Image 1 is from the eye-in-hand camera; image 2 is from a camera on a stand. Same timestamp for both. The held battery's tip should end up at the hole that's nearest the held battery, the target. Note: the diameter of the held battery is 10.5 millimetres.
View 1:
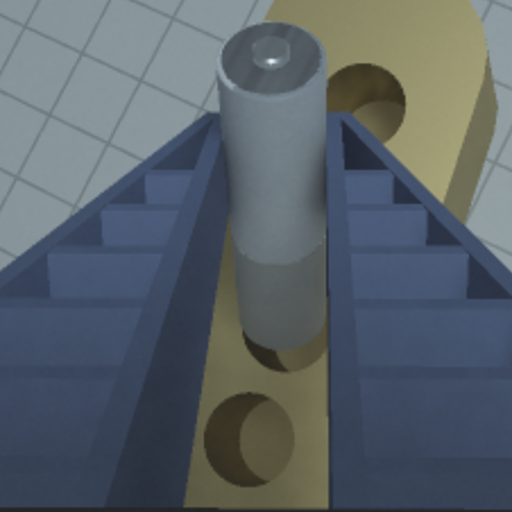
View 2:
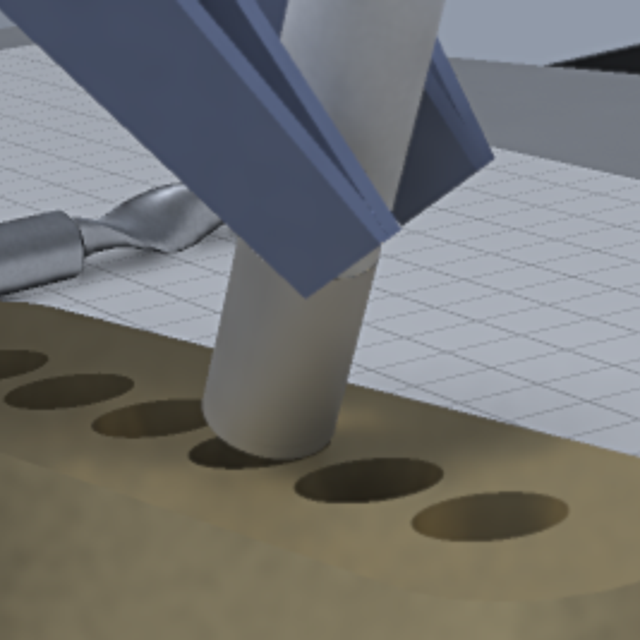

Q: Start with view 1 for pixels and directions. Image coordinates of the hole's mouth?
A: (287, 326)
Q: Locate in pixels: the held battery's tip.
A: (282, 314)
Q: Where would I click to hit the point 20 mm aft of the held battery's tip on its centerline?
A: (277, 213)
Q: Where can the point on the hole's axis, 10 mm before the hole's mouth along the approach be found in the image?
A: (269, 318)
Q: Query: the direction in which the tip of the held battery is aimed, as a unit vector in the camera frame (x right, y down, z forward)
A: [0.02, 0.63, 0.78]
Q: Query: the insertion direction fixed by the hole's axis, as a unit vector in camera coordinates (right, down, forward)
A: [0.20, 0.19, 0.96]
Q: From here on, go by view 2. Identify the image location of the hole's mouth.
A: (259, 447)
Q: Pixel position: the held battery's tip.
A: (268, 418)
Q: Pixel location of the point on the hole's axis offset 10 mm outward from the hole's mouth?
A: (244, 323)
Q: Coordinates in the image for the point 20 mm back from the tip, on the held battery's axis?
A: (317, 210)
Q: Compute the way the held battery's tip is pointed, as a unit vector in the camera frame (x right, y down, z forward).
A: [-0.23, 0.71, 0.67]
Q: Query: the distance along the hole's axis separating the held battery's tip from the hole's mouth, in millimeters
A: 2.5
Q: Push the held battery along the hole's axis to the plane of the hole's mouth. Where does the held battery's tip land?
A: (271, 448)
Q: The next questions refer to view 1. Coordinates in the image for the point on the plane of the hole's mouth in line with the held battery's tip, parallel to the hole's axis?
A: (286, 316)
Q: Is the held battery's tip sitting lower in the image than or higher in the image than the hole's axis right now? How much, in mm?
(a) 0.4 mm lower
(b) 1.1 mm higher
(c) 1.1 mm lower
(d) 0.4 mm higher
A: b
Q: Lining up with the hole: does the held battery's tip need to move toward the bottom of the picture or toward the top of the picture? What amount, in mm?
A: 1.1 mm down
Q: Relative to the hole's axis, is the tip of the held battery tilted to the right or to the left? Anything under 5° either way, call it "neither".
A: Left
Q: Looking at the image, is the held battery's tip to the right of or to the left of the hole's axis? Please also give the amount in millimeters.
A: 0.1 mm left
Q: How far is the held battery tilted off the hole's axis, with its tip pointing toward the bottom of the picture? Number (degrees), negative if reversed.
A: 27
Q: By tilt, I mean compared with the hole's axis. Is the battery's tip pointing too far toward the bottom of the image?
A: Yes
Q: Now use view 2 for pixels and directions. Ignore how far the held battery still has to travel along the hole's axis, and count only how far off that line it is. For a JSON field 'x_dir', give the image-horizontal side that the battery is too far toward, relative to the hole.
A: right
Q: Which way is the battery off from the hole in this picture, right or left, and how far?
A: Right, 1.0 mm
